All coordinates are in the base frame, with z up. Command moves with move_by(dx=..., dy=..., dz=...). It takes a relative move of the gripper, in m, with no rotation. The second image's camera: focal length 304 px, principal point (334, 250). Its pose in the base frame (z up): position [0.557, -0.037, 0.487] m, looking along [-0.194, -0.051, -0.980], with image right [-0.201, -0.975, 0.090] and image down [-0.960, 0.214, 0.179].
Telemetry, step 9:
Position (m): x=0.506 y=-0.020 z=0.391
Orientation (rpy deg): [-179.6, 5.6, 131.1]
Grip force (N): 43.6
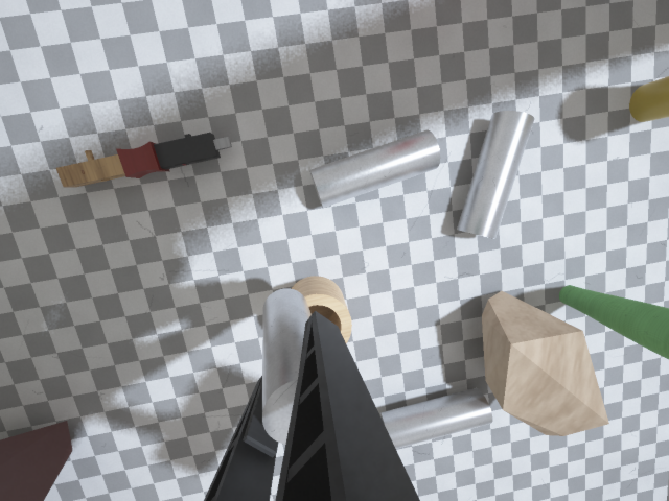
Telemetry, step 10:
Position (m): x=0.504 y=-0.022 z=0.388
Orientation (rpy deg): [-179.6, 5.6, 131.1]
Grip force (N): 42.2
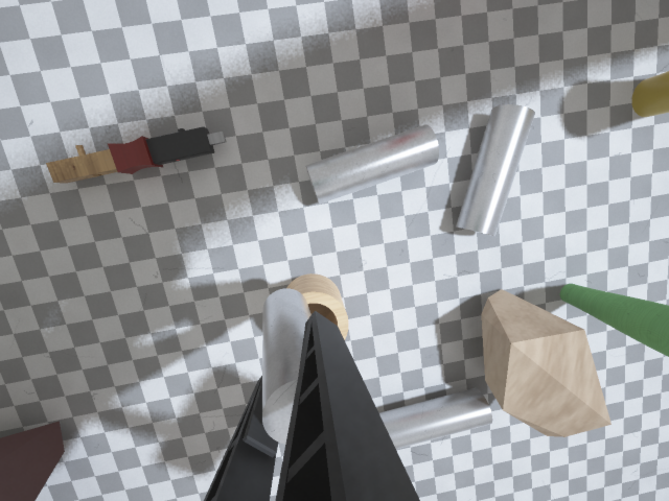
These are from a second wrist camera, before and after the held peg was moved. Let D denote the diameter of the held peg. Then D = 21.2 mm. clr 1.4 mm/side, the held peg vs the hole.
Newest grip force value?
42.2 N
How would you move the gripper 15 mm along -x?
move_by(dx=-0.015, dy=0.000, dz=0.000)
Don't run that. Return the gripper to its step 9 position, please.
move_by(dx=0.002, dy=0.002, dz=0.003)
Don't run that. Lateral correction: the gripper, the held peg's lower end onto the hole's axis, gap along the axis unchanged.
move_by(dx=-0.012, dy=-0.011, dz=0.000)
